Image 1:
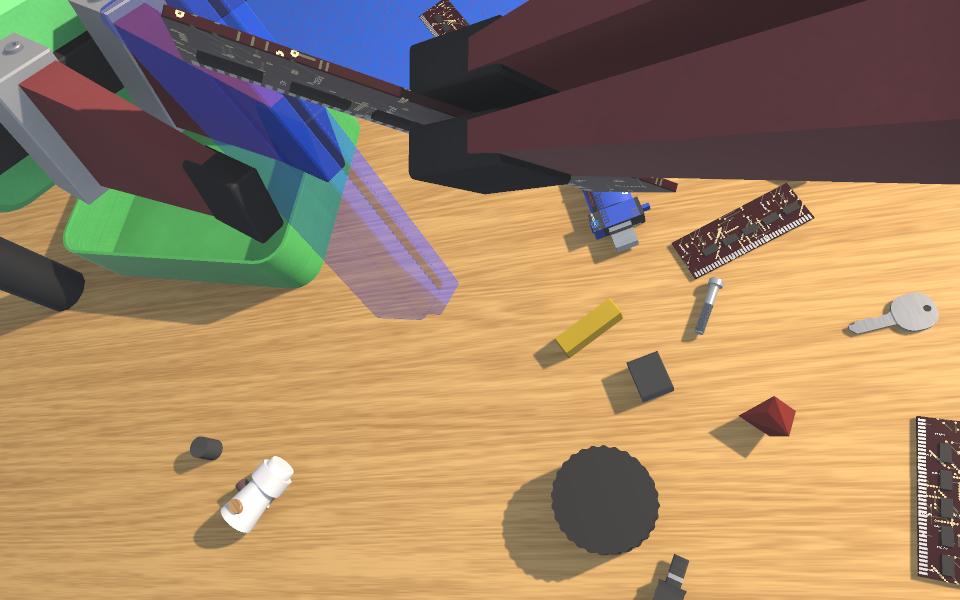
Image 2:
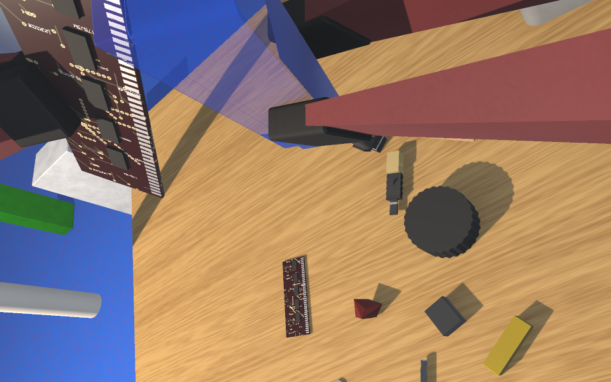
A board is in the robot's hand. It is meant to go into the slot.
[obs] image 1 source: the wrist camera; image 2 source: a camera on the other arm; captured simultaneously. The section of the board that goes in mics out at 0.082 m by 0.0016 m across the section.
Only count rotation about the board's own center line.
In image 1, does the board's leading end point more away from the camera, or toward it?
Away
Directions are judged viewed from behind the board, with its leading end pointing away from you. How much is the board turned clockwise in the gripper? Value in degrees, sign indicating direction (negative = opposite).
12
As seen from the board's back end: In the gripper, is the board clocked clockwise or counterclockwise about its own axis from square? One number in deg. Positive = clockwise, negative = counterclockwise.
12
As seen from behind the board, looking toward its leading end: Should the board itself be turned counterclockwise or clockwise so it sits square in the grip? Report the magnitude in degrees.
Counterclockwise, 12°
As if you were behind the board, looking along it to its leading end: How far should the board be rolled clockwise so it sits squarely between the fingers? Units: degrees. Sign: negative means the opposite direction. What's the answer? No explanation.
-12
